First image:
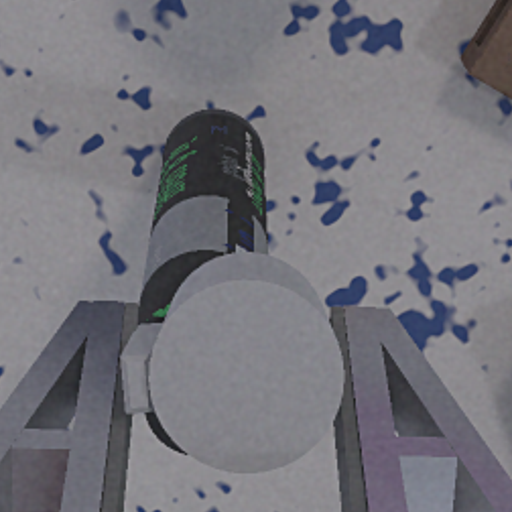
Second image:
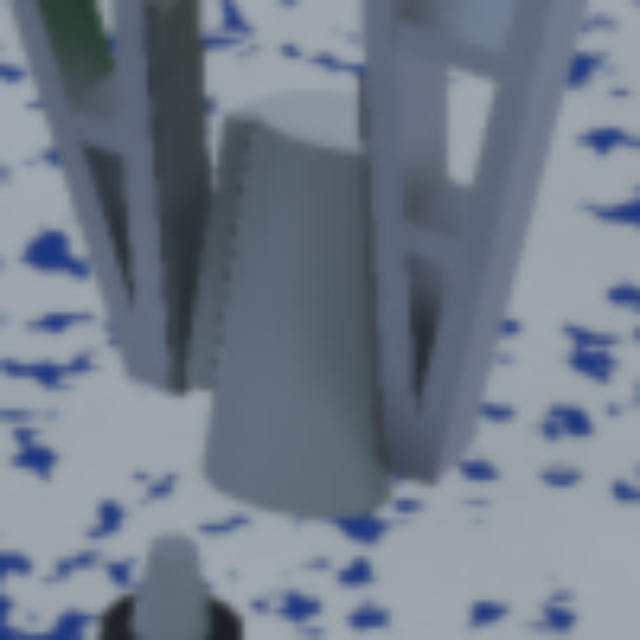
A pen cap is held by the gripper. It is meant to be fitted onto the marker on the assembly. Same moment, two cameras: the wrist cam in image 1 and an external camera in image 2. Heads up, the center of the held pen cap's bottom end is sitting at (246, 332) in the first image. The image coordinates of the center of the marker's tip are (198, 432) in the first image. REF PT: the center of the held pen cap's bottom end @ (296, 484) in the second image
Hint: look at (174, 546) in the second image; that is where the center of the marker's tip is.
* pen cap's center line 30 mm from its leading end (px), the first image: (246, 373)
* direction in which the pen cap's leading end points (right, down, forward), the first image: [0.01, -0.09, 1.00]
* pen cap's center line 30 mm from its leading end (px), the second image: (347, 143)
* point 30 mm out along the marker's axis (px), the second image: (185, 229)
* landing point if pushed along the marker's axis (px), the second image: (295, 503)
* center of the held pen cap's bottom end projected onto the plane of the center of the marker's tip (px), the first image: (246, 326)

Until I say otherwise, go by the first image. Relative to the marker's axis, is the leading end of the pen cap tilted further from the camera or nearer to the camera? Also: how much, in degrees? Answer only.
further, 13 deg

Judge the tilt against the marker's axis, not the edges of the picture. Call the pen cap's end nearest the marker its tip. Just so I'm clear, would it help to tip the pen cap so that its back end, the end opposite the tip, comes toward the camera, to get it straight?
No

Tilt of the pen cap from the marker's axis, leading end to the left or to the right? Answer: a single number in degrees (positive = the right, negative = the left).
1

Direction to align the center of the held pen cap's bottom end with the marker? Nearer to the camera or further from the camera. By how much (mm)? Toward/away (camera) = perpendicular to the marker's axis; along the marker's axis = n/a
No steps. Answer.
further, 11.7 mm

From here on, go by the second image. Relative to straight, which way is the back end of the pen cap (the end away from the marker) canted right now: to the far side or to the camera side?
Far side
